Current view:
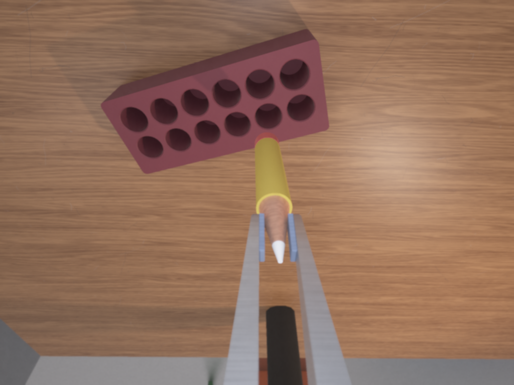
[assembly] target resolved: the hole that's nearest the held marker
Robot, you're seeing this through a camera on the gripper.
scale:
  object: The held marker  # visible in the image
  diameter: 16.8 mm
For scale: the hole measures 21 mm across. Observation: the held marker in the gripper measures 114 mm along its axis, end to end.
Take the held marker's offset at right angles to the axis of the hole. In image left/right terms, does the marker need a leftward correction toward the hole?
No

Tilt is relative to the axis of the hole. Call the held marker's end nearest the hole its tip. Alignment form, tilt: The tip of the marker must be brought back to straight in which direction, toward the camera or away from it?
The tip must be brought back 8° toward the camera.

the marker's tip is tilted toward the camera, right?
no

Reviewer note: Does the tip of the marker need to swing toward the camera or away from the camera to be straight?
The tip needs to swing 8° toward the camera.

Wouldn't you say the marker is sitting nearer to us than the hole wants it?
No
